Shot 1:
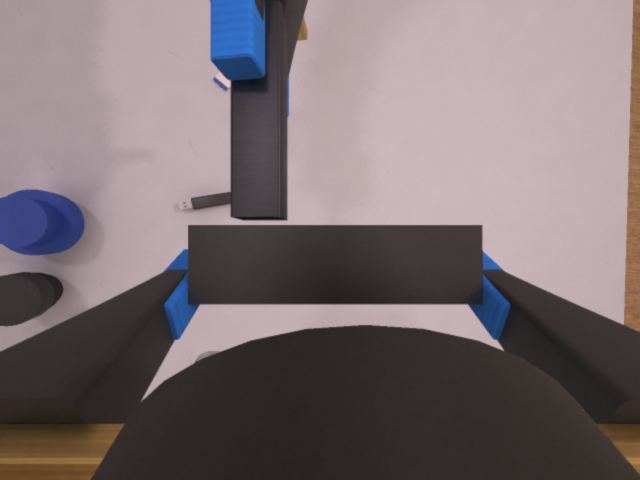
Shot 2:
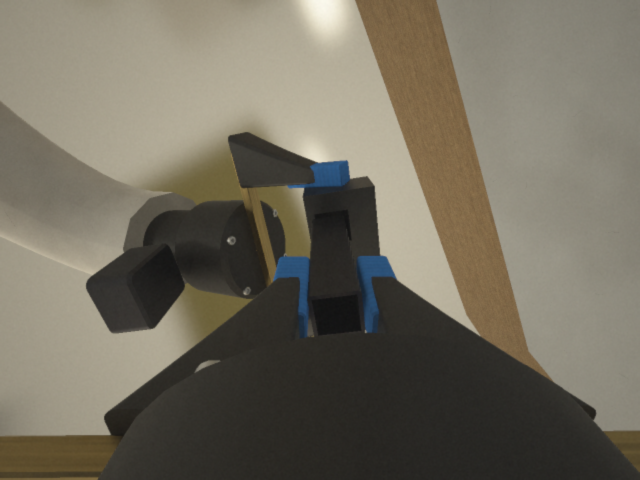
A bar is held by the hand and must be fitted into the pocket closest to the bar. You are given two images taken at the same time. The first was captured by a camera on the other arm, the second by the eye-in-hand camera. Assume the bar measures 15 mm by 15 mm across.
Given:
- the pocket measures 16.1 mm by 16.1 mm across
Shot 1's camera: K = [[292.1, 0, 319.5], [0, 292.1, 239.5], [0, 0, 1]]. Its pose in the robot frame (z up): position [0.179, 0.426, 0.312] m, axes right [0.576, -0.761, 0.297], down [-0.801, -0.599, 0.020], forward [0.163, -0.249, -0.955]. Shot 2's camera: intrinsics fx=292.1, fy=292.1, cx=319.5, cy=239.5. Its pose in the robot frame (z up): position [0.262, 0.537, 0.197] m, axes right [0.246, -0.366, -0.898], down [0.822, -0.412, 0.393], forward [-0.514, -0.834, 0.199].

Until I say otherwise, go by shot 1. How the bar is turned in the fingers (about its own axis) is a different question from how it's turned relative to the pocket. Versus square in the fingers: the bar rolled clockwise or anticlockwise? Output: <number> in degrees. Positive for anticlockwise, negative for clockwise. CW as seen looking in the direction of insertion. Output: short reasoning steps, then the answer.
Across its tip, its midline runs from (236, 218) to (284, 218)
Square in the fingers, that would run from (238, 219) to (284, 218)
So it's rolled about 8° anticlockwise
Answer: 8

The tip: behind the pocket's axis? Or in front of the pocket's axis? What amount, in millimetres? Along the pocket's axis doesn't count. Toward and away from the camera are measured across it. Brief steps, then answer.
Shot 1: tip at (260, 218), pocket at (259, 227)
Shot 2: tip at (329, 231), pocket at (333, 227)
Let g be the gap along the axis, d the offset away from shot 1's camera, and s the offset to the right in shot 1
s ≈ 0.5 mm
In shot 1 it looks 2.6 mm out along the axis: 1.0 g - 0.05 d = 2.6
In shot 2 it looks -1.9 mm across the axis (right is positive): 0.97 d + 0.22 s = -1.9
Solving: g = 2.5 mm, d = -2.1 mm
Answer: in front, 2.1 mm
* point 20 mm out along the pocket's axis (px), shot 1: (259, 164)
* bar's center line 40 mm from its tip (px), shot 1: (261, 91)
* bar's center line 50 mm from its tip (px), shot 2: (334, 291)
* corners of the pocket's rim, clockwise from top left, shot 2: (314, 214), (348, 209), (351, 240), (319, 245)
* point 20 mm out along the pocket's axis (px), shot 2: (335, 245)
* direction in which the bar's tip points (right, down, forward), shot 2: [0.00, -0.40, 0.92]
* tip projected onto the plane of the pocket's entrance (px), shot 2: (329, 230)
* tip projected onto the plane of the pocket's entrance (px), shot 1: (260, 226)
